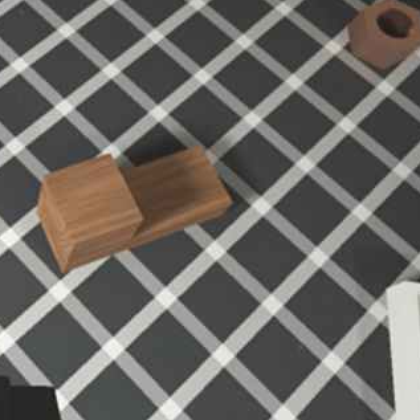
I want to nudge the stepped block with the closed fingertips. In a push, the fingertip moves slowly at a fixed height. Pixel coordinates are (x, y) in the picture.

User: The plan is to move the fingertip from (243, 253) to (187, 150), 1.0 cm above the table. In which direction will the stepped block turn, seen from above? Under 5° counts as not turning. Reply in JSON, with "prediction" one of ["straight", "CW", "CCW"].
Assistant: {"prediction": "CCW"}
